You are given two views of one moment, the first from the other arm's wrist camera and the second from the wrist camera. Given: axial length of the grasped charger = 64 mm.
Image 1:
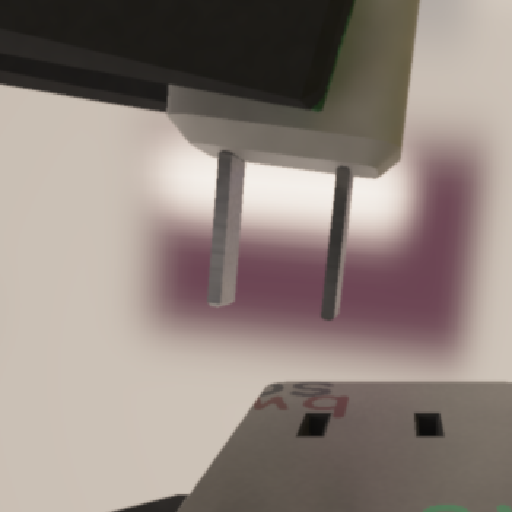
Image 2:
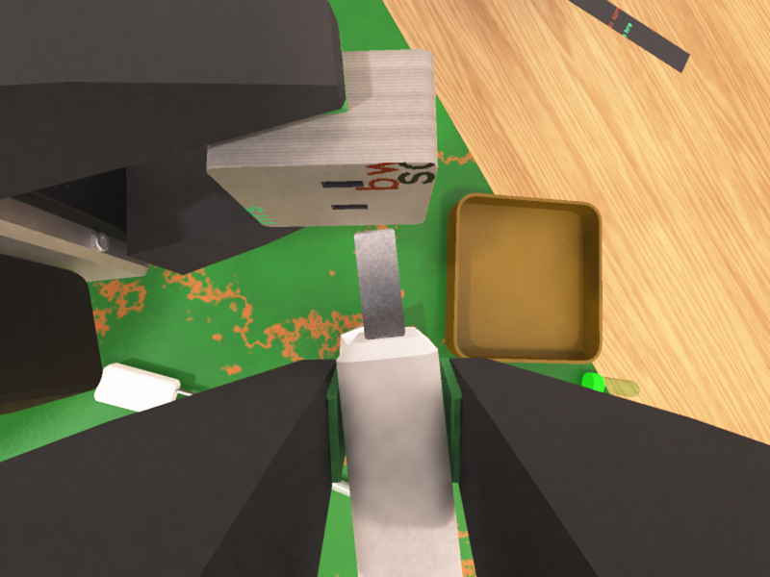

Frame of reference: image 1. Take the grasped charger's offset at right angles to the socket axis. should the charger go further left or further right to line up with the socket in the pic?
further right
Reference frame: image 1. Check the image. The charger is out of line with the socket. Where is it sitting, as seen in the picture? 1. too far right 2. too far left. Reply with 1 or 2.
2
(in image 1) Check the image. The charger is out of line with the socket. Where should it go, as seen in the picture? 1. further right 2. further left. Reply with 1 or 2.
1
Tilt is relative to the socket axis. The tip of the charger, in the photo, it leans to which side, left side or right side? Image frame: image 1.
left
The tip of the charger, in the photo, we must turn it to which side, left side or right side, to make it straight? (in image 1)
right
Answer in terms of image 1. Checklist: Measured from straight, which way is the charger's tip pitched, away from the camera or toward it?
The tip is pitched 4° toward the camera.
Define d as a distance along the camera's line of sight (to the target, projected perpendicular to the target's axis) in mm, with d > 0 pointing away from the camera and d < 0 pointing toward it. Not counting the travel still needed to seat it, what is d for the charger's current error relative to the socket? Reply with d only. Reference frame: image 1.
7.6
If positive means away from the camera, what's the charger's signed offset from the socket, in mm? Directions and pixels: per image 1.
+7.6 mm
